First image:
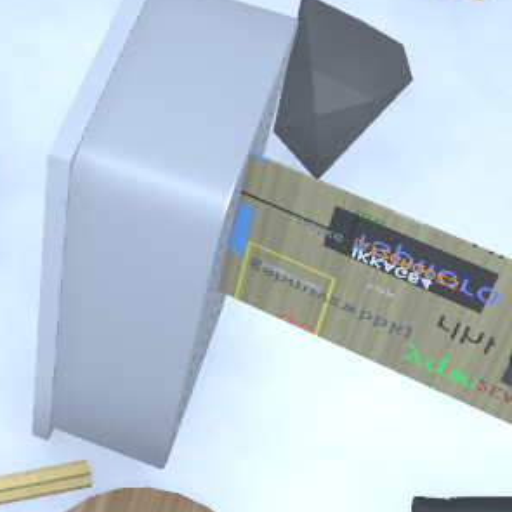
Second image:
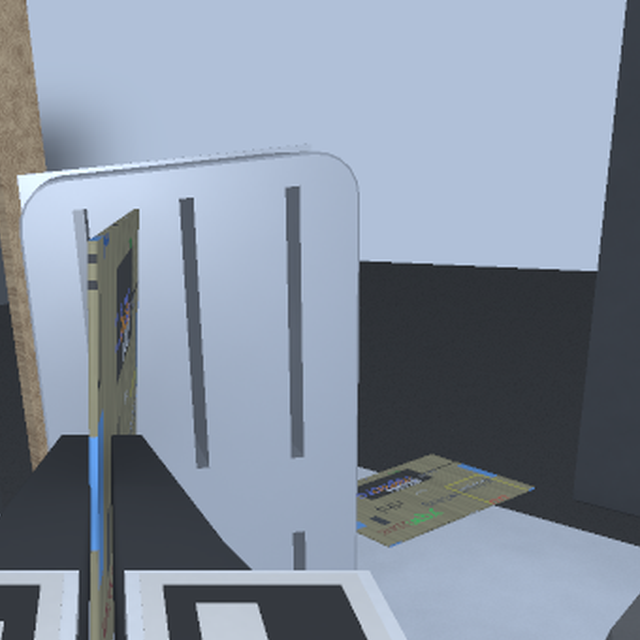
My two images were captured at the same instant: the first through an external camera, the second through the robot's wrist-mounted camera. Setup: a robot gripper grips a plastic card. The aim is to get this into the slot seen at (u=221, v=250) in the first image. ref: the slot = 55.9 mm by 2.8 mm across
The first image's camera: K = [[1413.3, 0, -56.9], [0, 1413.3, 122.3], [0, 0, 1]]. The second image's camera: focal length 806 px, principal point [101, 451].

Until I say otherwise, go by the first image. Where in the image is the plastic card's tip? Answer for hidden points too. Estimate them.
[233, 224]
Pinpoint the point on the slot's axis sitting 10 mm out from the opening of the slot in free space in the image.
[260, 264]
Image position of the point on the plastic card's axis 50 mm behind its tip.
[430, 311]
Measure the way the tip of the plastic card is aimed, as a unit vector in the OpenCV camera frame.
[-0.85, -0.38, 0.35]
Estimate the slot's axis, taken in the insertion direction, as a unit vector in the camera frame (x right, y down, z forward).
[-0.92, -0.31, 0.26]
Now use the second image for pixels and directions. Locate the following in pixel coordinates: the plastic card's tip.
[135, 347]
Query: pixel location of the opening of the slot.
[94, 351]
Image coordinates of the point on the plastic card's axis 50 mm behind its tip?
[118, 416]
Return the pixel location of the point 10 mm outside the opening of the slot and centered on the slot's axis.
[96, 363]
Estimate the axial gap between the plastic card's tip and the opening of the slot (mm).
1 mm
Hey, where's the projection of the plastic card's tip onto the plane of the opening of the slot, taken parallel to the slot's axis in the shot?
[134, 346]
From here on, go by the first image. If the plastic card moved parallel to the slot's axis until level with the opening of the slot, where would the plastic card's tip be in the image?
[230, 223]
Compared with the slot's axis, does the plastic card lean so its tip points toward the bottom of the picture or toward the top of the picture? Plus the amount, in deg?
up, 5 degrees
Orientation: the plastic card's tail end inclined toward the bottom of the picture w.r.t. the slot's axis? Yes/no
yes
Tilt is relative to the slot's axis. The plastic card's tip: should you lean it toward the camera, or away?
toward
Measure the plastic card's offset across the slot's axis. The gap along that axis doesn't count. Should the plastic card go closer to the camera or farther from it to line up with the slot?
Closer
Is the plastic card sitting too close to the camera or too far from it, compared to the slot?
Too far
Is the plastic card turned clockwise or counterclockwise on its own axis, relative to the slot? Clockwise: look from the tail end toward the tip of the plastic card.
clockwise
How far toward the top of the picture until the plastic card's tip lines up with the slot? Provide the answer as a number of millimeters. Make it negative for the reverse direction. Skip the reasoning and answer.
-7
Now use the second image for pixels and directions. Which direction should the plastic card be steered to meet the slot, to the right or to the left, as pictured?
It should be steered to the left.
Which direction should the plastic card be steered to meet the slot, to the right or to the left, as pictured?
It should be steered to the left.
